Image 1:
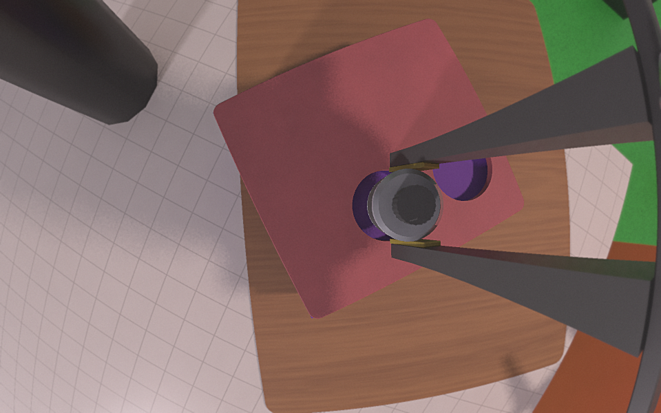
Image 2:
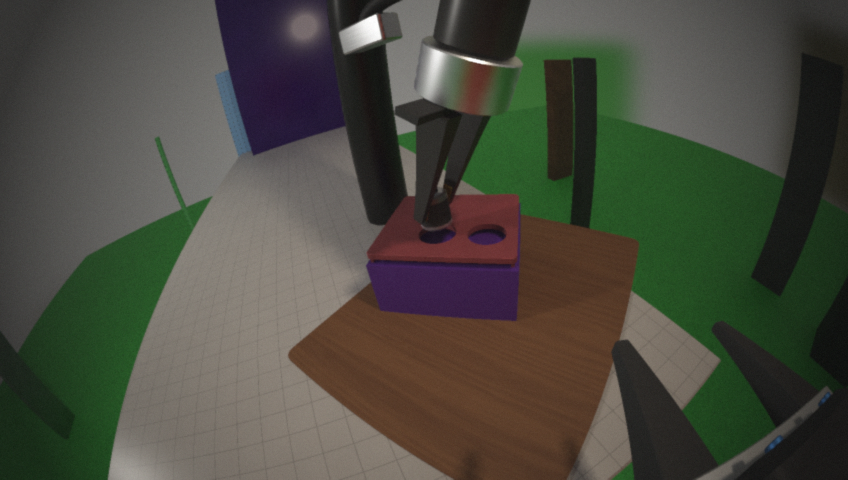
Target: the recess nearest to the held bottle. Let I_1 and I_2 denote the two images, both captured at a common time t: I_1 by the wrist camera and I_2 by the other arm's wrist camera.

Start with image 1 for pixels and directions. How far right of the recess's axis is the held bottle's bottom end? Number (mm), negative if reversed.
2

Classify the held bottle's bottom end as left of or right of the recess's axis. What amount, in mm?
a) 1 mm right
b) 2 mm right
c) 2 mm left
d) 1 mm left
b

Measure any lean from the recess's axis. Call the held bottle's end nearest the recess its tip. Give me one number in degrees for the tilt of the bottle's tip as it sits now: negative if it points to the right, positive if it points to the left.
-5°
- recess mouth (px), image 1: (387,205)
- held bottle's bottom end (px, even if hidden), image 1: (396,205)
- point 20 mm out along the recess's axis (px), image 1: (398,205)
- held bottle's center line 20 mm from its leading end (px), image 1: (404,205)
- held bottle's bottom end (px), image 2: (437,224)
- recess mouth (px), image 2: (437,233)
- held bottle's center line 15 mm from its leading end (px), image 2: (434,209)
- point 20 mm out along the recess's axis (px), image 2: (434,214)
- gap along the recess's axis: 10 mm
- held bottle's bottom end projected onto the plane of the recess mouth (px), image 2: (438,233)
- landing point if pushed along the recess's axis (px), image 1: (391,205)

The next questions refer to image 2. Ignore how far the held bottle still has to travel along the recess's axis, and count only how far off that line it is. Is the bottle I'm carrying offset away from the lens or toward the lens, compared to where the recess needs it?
It's offset toward the lens.

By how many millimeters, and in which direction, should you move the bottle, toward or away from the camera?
1 mm away from the camera
